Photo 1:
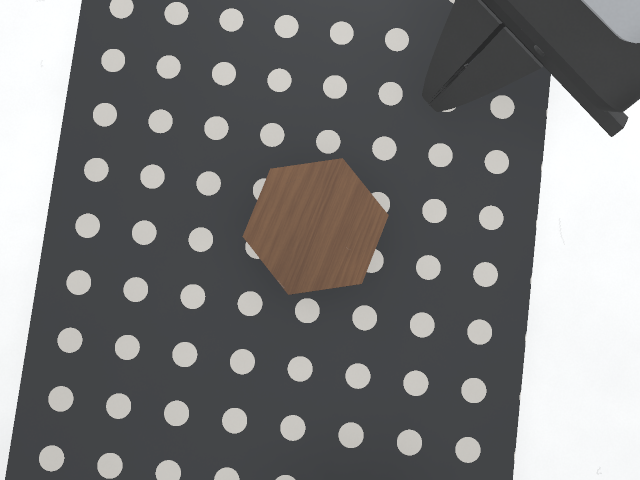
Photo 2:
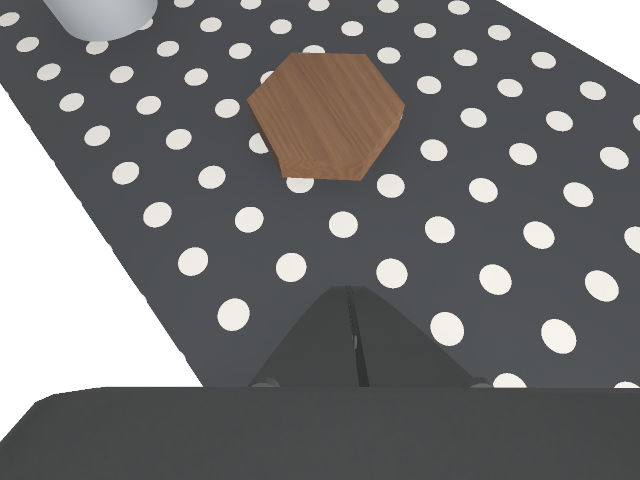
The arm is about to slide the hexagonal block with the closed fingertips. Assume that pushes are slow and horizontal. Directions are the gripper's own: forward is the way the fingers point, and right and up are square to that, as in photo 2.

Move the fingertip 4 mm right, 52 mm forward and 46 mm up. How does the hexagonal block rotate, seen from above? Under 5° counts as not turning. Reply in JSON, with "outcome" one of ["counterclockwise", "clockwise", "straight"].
{"outcome": "counterclockwise"}

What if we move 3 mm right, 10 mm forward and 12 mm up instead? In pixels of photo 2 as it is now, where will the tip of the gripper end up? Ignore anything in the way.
(356, 244)

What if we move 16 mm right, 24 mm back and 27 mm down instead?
(406, 413)
